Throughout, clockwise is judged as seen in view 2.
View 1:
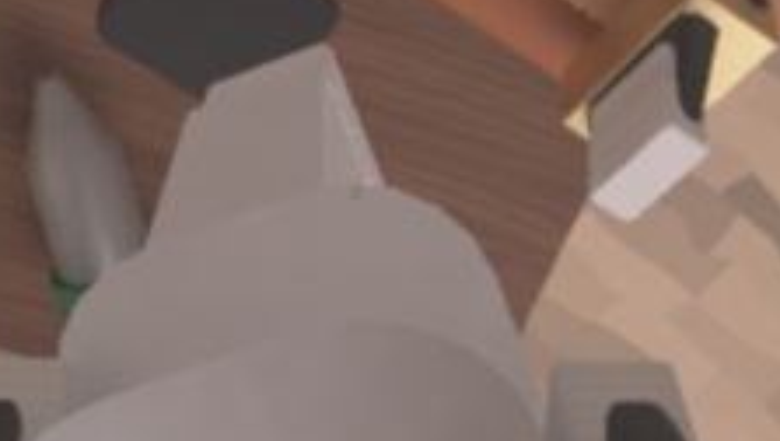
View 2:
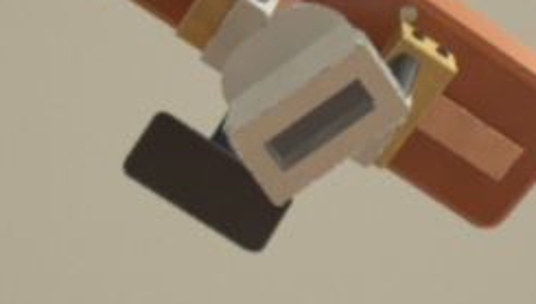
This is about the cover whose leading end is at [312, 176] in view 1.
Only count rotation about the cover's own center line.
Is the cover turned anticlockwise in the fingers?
No
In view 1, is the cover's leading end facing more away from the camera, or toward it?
Away
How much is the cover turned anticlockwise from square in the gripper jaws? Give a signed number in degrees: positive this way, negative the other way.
-21
